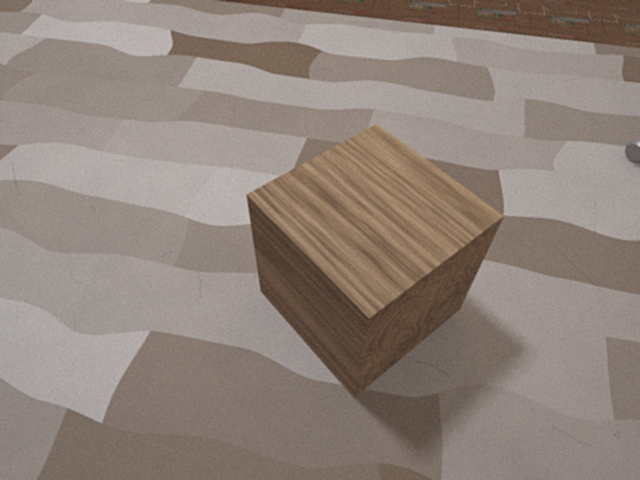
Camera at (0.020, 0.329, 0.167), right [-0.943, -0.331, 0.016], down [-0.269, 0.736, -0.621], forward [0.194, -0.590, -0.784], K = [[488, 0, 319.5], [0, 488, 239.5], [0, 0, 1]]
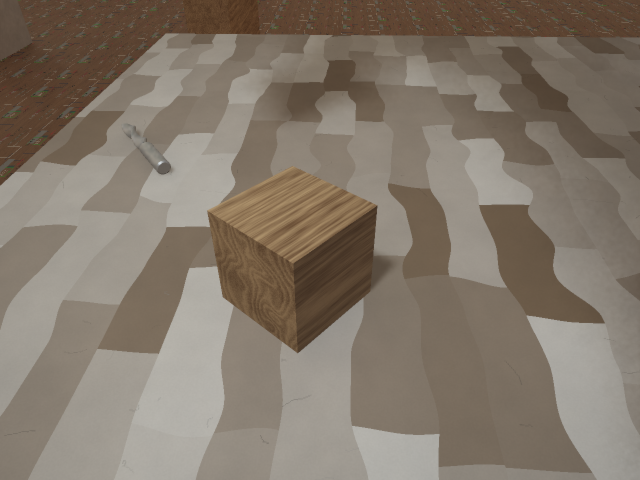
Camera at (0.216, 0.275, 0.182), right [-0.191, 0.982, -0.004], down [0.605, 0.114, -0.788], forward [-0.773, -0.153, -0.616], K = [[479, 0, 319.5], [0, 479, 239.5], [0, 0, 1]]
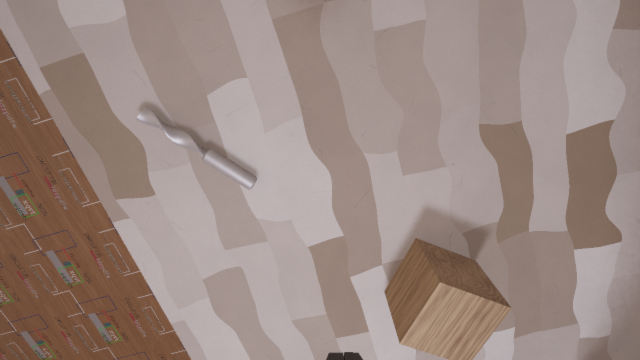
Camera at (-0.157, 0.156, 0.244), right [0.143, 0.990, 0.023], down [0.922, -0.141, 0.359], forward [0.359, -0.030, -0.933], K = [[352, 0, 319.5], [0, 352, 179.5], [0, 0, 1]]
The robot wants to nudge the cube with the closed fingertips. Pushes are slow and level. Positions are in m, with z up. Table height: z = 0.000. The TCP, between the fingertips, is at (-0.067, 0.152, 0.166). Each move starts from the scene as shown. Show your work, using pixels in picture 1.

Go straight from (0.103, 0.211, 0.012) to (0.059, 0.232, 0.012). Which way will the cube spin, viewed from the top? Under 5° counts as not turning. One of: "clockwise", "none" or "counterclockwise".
Center of mass: (365, 258)
Path: (220, 209) to (300, 277)
Looking along the push, its line passes 0.015 m right of the center of mass.
Pushing on the right turns it counterclockwise.
Answer: counterclockwise

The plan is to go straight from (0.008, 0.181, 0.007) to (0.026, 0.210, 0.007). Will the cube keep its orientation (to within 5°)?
Center of mass: (365, 258)
Path: (452, 226) to (396, 266)
The line of the push goes through the center of mass.
That leaves almost no lever to turn it.
Answer: Yes.
